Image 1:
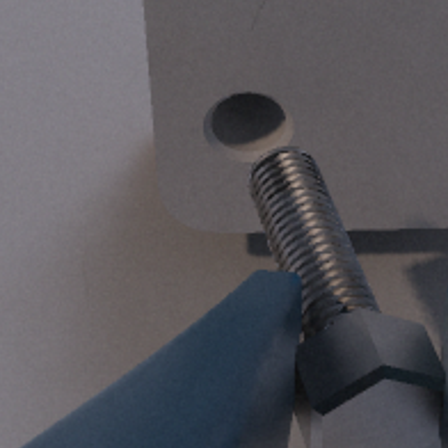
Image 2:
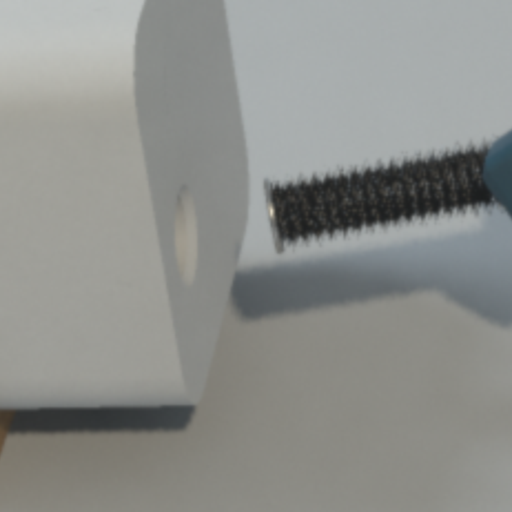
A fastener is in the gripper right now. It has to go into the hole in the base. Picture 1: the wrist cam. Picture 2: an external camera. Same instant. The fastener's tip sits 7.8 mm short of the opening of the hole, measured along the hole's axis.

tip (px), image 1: x=281, y=173
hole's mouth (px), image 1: x=248, y=127
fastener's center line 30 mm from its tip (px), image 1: x=358, y=369
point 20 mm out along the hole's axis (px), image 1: x=250, y=250
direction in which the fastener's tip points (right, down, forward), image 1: [-0.30, -0.60, 0.75]
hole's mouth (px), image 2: x=186, y=236
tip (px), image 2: x=270, y=216
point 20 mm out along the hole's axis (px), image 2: x=389, y=229
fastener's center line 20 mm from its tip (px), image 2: x=472, y=178
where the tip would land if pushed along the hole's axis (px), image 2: x=192, y=219
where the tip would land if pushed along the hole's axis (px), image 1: x=279, y=128
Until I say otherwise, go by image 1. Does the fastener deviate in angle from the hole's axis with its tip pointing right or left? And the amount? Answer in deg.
left, 12°
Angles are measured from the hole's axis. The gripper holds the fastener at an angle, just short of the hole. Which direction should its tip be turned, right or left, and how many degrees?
Right, 12 degrees
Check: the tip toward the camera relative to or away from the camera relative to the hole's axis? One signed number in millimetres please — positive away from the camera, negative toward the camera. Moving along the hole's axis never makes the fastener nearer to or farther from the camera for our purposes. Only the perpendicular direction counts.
0.3
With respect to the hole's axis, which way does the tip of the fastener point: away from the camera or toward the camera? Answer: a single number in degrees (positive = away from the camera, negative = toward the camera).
2
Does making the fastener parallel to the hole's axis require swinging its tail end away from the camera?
yes
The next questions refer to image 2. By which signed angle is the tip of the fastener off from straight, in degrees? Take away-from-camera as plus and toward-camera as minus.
-9°
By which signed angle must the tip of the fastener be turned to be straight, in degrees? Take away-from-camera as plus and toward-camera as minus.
+9°
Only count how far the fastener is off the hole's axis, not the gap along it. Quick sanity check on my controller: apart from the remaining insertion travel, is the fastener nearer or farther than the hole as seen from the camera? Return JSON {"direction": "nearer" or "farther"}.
{"direction": "farther"}
